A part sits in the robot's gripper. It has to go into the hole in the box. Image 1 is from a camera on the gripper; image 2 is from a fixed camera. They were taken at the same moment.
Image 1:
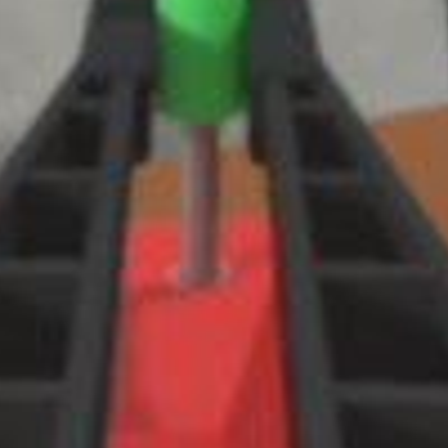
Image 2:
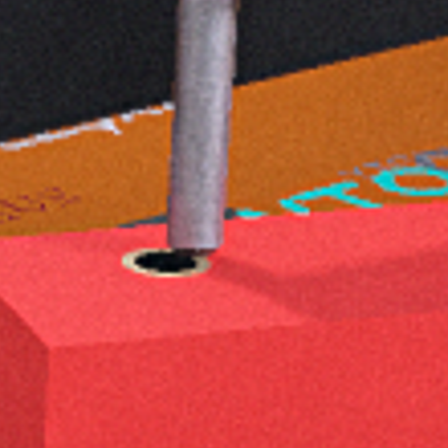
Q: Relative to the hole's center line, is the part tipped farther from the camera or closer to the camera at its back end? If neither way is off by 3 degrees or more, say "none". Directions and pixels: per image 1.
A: closer
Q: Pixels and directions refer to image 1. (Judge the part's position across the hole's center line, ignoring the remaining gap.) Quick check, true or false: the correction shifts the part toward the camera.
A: False
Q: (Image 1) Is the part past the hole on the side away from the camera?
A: No
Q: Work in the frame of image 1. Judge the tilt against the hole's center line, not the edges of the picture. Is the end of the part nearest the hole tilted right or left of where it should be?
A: left
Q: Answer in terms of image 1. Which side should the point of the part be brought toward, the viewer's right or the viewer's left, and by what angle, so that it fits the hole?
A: The viewer's right, 7°
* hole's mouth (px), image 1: (198, 273)
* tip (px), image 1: (198, 279)
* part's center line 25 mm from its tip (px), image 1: (200, 37)
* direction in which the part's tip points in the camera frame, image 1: [0.00, 0.97, 0.26]
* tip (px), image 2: (193, 253)
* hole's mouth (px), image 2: (166, 262)
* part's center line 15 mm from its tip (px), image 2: (206, 28)
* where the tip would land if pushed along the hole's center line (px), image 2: (193, 258)
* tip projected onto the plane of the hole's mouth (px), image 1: (199, 282)
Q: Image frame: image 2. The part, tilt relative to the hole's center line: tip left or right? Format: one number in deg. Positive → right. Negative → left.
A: 1
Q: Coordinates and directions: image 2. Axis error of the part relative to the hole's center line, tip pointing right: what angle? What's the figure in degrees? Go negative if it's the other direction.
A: 1
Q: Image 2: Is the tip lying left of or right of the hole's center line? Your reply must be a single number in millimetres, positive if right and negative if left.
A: 1.9
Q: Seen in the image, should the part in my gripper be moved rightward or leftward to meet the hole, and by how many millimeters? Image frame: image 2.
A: Leftward, 1.9 mm
